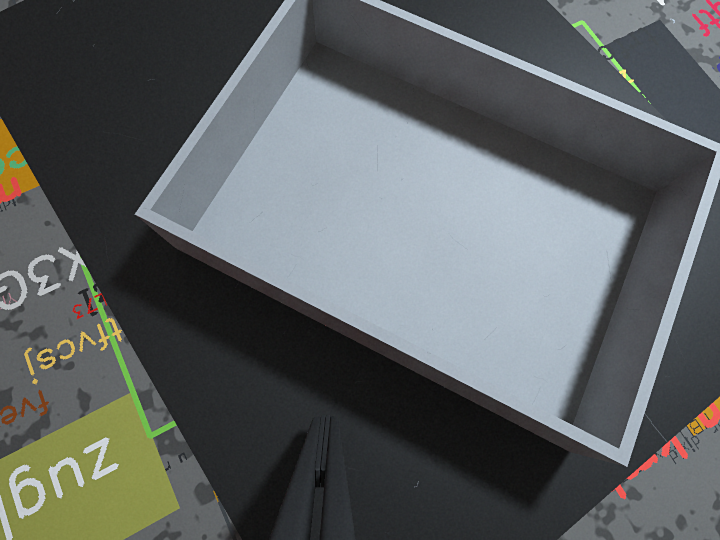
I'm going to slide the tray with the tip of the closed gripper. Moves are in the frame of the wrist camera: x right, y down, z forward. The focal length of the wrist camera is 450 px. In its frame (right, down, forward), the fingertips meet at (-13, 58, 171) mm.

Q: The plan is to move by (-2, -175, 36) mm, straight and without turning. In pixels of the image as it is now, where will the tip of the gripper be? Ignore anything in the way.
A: (327, 15)

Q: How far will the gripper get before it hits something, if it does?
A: About 34 mm

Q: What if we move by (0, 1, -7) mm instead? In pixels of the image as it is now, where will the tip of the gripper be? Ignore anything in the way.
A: (324, 430)
